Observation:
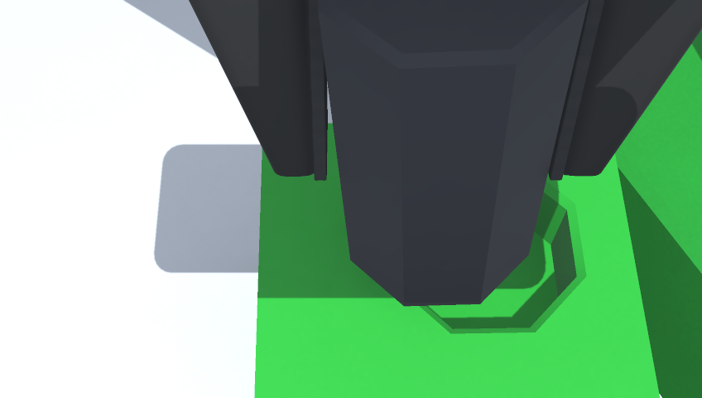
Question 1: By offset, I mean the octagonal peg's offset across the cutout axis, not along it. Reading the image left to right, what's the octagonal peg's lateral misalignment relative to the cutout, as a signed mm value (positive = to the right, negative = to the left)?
-6.4 mm
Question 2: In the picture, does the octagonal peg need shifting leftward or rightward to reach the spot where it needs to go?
It needs shifting rightward.
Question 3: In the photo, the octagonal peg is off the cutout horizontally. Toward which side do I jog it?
The right side
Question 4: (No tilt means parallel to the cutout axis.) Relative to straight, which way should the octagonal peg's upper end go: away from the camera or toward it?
Its upper end should go toward the camera.
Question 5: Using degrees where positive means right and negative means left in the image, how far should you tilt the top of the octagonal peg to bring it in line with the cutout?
4°
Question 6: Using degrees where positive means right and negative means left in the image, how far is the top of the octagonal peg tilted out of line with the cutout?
-4°
